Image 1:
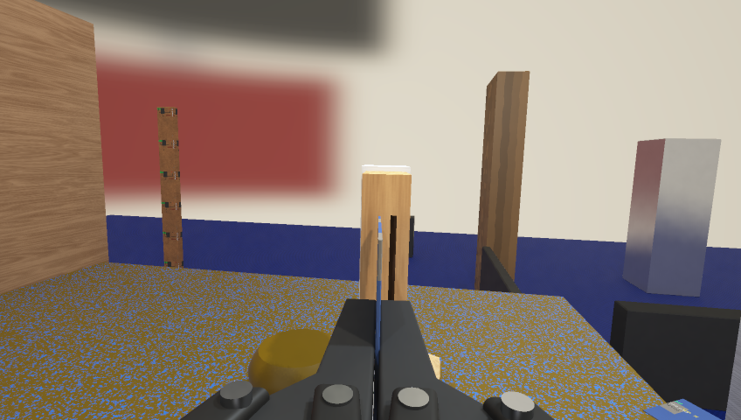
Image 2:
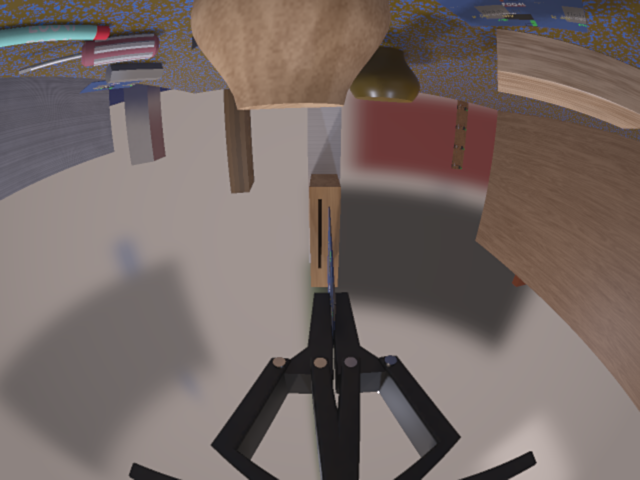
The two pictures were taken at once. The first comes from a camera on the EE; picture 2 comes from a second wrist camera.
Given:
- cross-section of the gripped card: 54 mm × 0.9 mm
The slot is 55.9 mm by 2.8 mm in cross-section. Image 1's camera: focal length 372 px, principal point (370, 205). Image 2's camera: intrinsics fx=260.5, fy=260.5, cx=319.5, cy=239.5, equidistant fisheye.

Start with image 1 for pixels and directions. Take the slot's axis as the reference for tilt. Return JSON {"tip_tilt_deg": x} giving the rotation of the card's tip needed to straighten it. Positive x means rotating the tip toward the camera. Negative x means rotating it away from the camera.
{"tip_tilt_deg": 6}
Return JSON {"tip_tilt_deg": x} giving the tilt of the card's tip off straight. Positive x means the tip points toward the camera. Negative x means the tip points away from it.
{"tip_tilt_deg": -6}
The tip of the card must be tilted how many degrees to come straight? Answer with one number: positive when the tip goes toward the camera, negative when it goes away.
+6°
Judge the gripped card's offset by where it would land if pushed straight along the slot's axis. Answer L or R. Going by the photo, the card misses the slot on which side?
L
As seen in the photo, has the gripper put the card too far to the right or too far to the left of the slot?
It has put it too far to the left.
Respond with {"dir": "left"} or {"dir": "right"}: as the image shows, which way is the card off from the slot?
{"dir": "left"}
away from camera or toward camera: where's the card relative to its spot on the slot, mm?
toward camera, 1.5 mm
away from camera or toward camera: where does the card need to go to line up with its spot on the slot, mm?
away from camera, 1.5 mm
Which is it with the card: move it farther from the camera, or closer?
Move it farther from the camera, 1.5 mm.
